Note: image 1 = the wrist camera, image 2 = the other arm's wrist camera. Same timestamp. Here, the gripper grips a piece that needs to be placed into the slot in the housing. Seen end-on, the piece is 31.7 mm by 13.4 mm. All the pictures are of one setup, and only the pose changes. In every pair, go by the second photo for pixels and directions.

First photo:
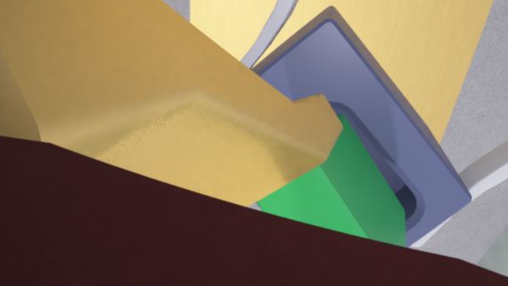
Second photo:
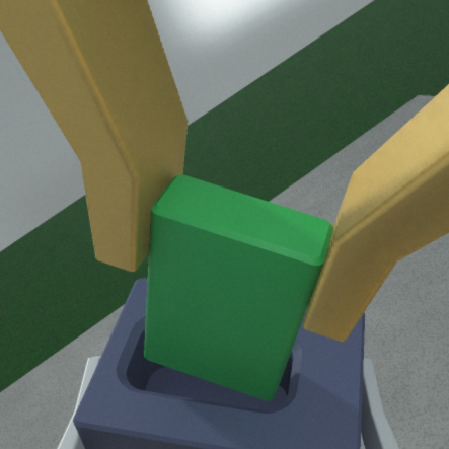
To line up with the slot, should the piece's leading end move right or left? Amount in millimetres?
Left, 1.0 mm
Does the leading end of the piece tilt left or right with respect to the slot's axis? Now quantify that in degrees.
Left, 9 degrees
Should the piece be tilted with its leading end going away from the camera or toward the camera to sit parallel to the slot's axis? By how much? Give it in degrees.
Away, 1 degree
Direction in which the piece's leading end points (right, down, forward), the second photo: [-0.17, 0.69, 0.71]

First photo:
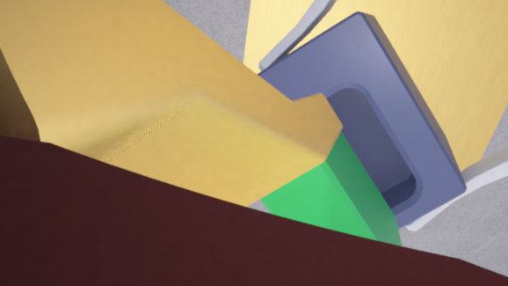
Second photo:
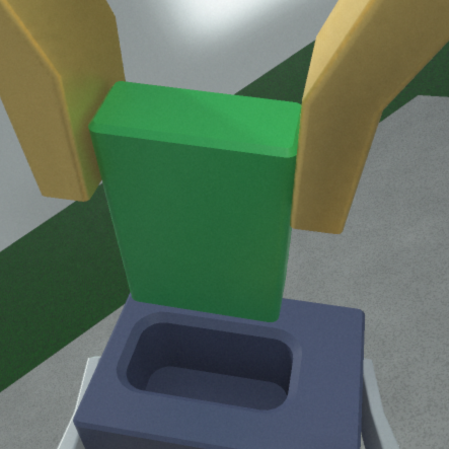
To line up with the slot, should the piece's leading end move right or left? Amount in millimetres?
Left, 0.6 mm
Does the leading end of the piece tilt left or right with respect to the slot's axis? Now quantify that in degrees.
0 degrees
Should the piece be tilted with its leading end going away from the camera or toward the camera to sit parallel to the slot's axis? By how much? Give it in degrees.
Toward, 6 degrees
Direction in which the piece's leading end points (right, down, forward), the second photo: [-0.02, 0.60, 0.80]

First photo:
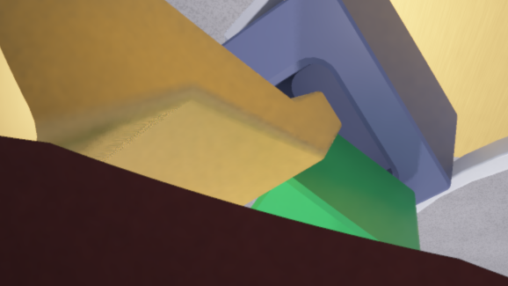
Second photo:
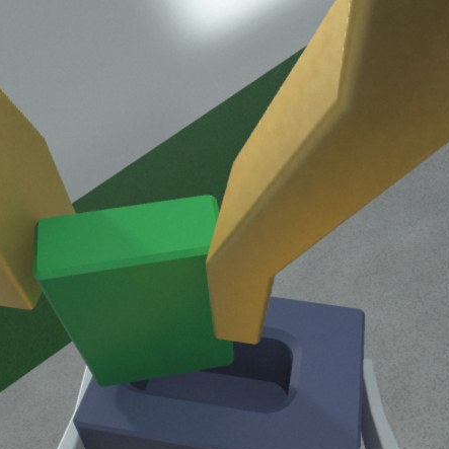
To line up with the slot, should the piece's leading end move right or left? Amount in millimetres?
Right, 10.8 mm
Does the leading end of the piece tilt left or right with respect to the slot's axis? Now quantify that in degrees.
Right, 3 degrees
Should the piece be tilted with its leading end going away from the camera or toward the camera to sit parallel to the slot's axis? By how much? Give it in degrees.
Toward, 9 degrees
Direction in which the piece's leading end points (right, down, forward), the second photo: [0.01, 0.55, 0.84]
